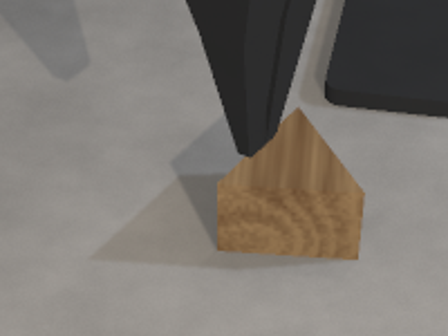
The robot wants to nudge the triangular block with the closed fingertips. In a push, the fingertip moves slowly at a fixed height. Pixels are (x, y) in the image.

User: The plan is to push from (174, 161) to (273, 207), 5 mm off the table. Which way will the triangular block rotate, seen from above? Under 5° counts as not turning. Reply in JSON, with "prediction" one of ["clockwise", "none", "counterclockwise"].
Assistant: {"prediction": "none"}

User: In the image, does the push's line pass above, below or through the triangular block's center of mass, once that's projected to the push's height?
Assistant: Through it

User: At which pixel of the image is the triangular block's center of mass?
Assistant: (291, 193)

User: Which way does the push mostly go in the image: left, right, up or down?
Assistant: right
